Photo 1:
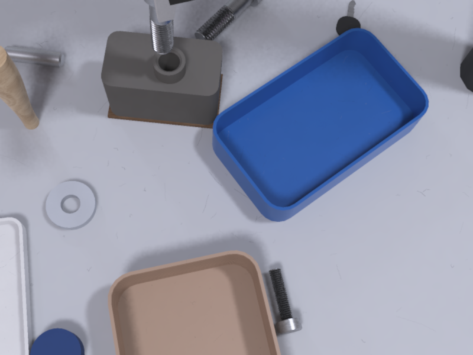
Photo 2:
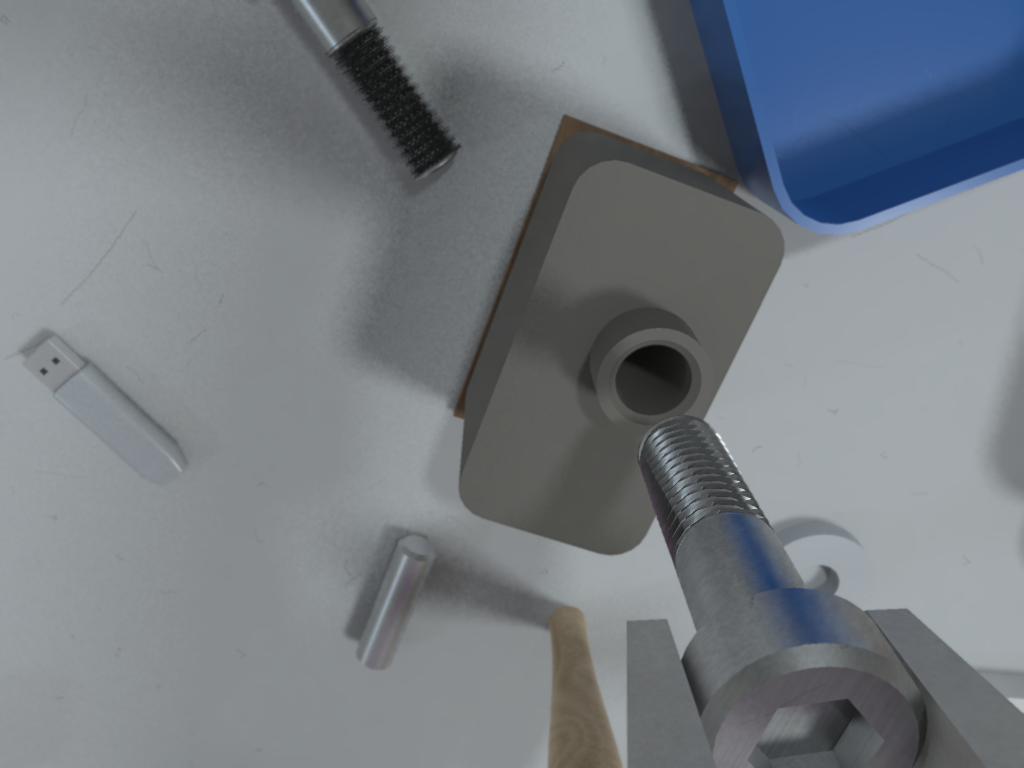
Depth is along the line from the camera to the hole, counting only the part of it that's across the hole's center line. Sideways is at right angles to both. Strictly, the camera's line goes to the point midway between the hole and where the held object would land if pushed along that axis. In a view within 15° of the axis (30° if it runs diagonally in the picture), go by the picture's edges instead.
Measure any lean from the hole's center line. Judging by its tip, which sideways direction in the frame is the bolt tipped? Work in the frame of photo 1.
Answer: Left
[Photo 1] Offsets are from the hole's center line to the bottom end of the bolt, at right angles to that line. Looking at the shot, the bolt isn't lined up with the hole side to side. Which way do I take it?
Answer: Right
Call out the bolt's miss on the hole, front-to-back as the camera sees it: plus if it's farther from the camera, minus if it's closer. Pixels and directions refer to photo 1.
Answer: -1 mm
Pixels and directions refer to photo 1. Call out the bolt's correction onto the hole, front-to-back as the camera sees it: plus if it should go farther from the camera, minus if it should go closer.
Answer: +1 mm
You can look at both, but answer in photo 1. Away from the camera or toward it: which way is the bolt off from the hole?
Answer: toward
